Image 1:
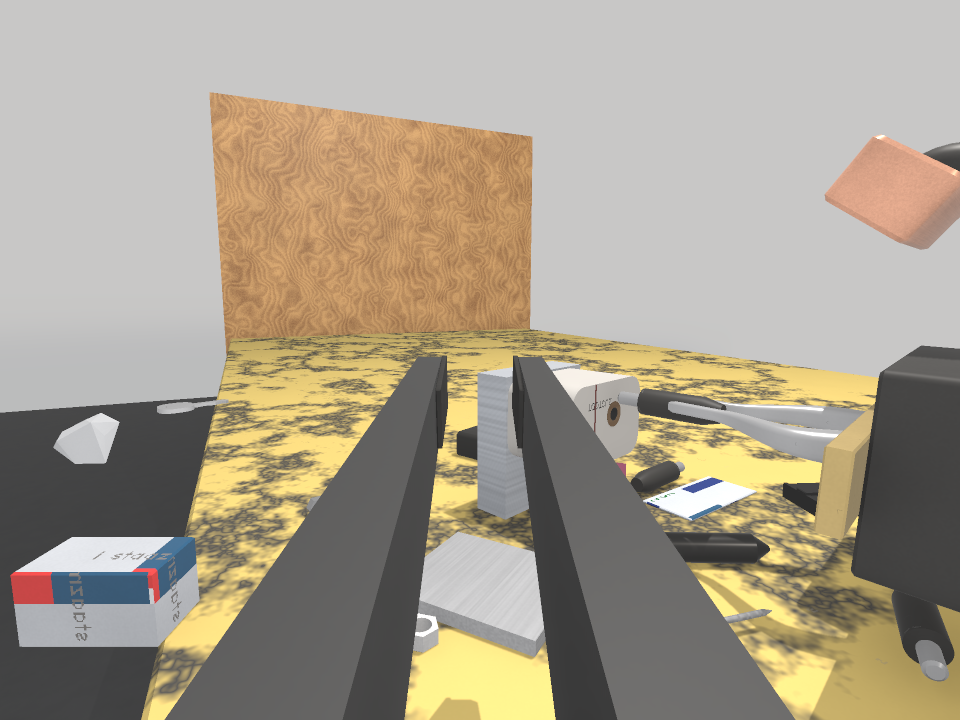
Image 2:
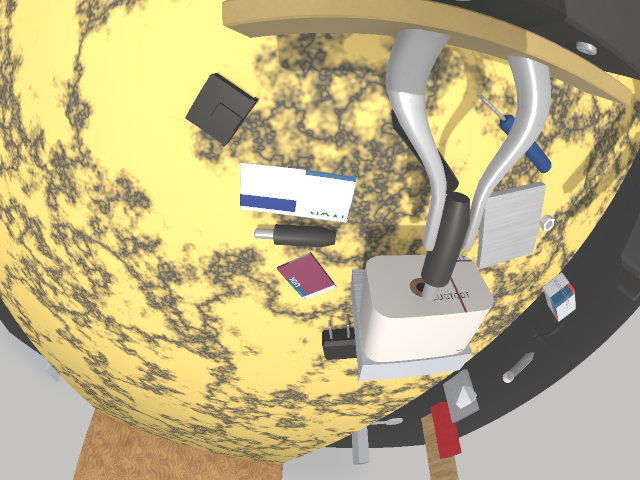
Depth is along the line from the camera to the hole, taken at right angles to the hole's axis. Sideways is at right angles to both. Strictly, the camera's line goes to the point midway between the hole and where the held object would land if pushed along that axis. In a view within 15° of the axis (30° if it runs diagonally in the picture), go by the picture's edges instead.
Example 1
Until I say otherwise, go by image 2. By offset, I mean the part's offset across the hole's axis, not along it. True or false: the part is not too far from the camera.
True
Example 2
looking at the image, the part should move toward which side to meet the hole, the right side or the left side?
the left side
